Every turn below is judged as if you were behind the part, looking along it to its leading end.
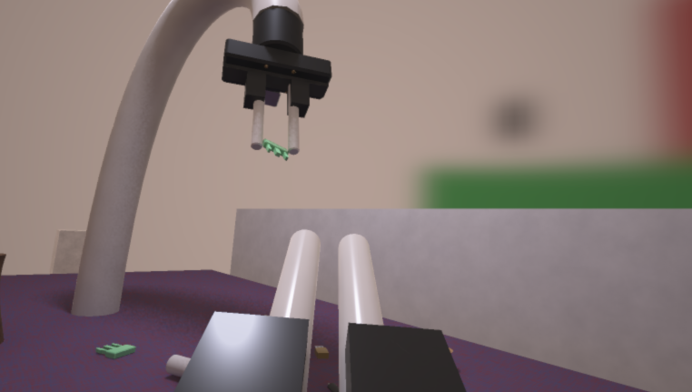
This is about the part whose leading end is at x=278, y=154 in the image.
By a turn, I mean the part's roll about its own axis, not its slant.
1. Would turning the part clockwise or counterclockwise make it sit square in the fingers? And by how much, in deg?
clockwise, 18.4°
